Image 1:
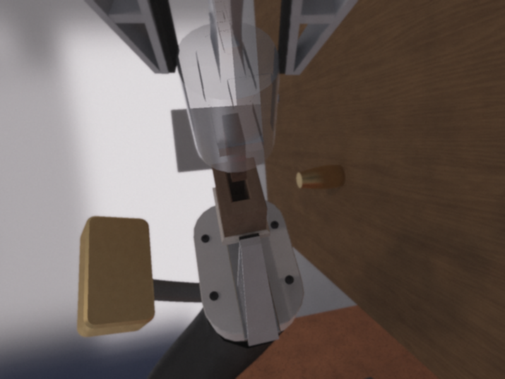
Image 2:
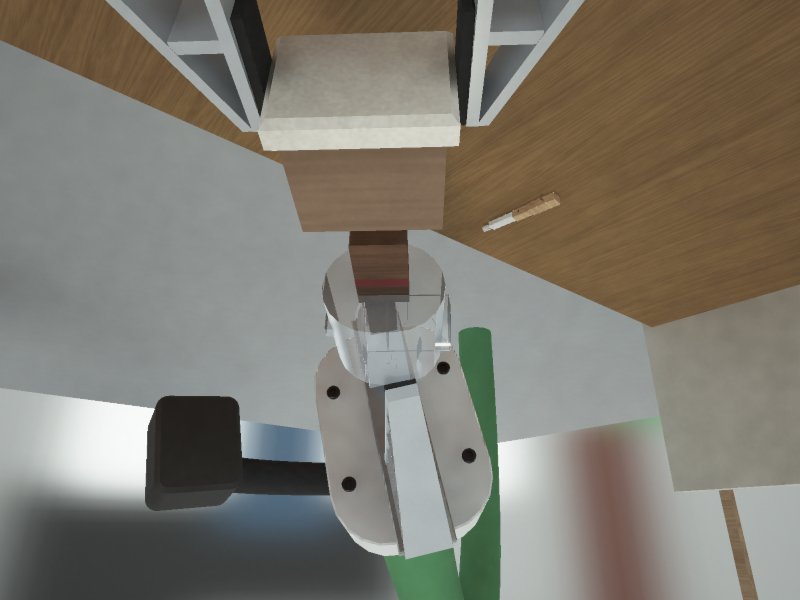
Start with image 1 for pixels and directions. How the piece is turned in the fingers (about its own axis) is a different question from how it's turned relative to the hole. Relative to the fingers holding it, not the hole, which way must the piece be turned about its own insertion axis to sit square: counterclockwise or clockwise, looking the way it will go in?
Clockwise
